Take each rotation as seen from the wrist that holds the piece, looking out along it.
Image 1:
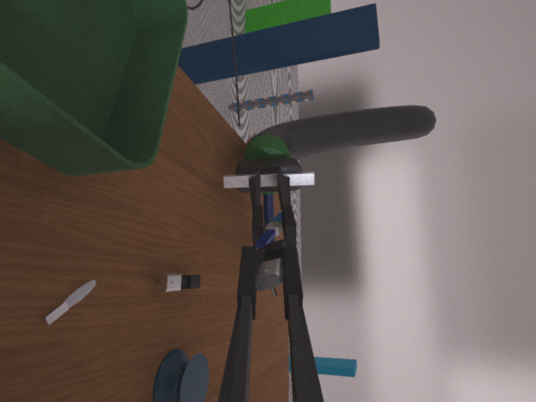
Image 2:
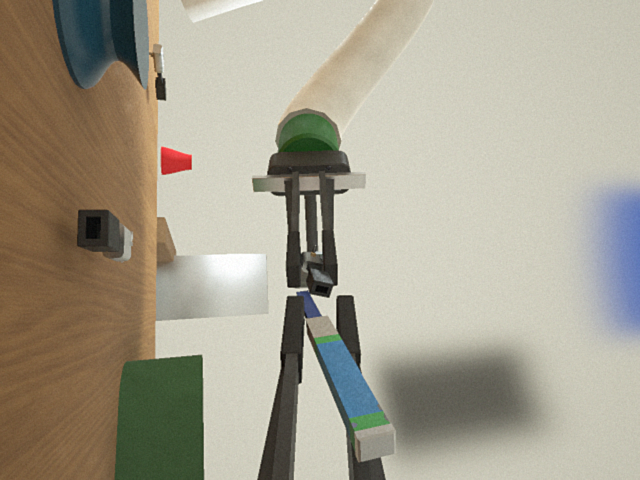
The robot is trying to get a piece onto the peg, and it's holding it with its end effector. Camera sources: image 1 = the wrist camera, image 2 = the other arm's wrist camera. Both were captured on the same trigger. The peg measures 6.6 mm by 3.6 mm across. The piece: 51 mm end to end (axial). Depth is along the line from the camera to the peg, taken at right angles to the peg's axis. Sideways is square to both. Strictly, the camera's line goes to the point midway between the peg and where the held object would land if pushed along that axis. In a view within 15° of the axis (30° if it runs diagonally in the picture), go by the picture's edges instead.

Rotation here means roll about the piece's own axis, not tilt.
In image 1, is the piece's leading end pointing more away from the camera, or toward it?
away

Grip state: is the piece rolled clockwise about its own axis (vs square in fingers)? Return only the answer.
no

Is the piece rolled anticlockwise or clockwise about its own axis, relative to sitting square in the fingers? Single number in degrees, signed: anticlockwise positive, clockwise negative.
18
